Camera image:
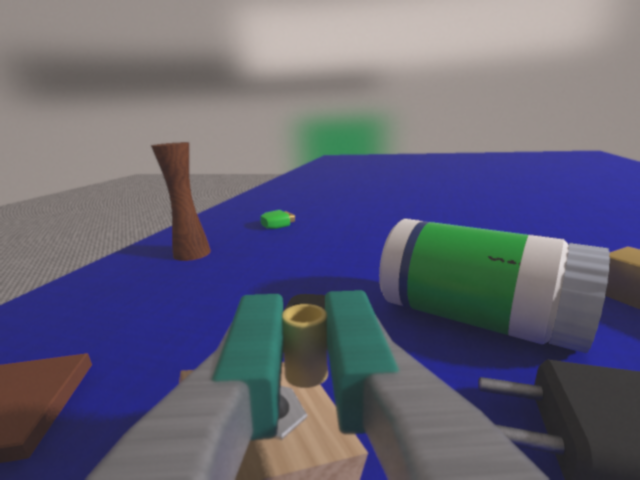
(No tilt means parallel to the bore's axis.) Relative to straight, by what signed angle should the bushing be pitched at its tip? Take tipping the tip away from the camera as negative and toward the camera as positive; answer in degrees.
+4°

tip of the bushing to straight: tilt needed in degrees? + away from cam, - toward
-4°

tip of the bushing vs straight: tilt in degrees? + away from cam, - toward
+4°

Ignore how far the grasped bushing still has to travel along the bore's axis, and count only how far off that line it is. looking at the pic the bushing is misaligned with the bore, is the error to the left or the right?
to the right

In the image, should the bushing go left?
Yes

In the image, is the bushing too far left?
No

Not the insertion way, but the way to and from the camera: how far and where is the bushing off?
1.1 mm too far from the camera

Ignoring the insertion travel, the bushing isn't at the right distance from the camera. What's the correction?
Bring it closer to the camera.

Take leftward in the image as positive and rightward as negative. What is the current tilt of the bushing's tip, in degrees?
-14°

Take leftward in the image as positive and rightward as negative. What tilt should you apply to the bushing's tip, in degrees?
14°
